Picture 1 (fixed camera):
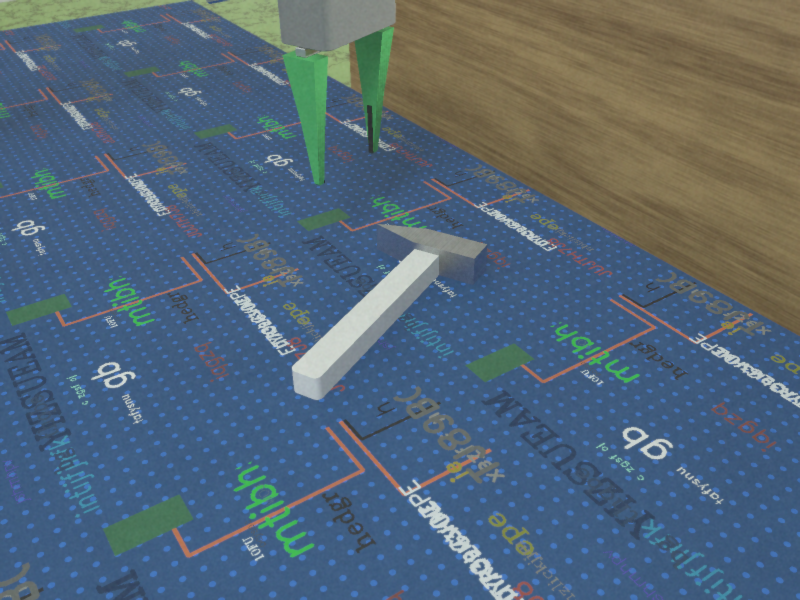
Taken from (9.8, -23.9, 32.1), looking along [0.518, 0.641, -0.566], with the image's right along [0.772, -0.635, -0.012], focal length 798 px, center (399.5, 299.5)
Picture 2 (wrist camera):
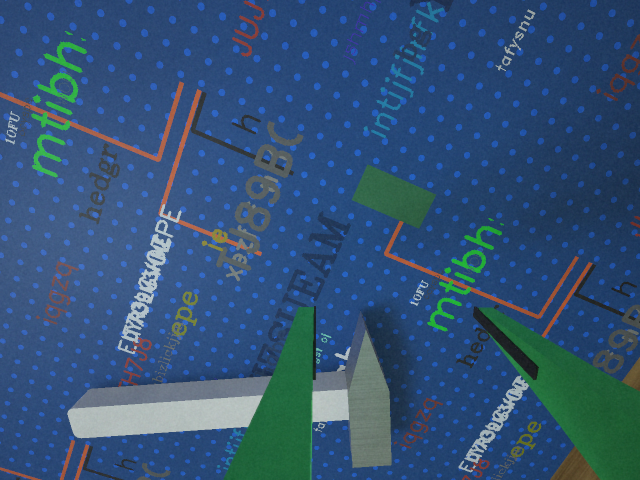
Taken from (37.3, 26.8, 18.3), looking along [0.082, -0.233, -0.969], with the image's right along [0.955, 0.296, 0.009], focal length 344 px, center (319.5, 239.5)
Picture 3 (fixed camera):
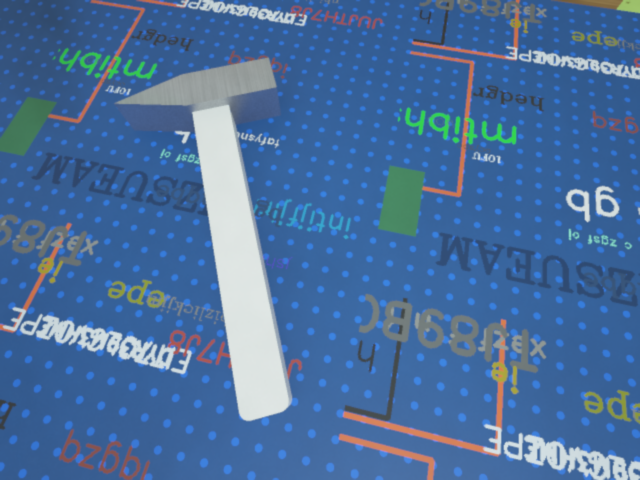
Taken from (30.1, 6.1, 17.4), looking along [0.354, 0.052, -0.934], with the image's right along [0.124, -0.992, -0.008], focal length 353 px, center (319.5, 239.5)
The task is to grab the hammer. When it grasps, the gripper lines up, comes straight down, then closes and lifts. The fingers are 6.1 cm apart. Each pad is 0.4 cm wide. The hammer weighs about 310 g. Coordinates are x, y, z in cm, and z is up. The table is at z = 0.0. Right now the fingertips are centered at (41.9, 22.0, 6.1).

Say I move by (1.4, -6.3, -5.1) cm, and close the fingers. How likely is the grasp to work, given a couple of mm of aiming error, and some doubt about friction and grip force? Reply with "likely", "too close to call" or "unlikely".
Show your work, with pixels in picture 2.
Open fingertips: (307, 374) and (413, 374)
Their height above the table: 1.0 cm
Way in: clear.
The fingers overlap it by 1.3 cm from their tips.
Width at the pads: 2.1 cm
Once gripped, the pads press on it about 10° from head-on.
Weight: about 310 g
Center of mass: (350, 401), 1.9 cm horizontally from the middle of where it's gripped
The pads can hold that.
Answer: likely
